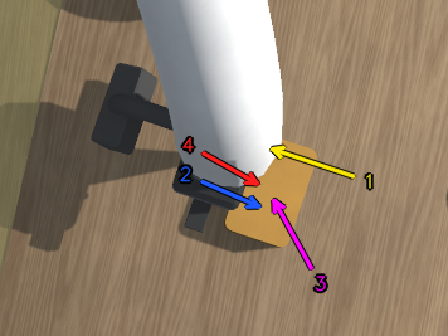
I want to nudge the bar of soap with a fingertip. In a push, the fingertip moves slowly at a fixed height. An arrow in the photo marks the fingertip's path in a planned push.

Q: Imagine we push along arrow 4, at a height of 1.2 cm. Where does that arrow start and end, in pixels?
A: From (203, 153) to (256, 183)

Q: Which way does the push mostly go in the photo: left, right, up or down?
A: right

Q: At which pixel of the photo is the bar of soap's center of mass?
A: (269, 190)

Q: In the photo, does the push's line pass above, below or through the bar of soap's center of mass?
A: Through it

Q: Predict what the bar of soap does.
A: It slides along with almost no turn.
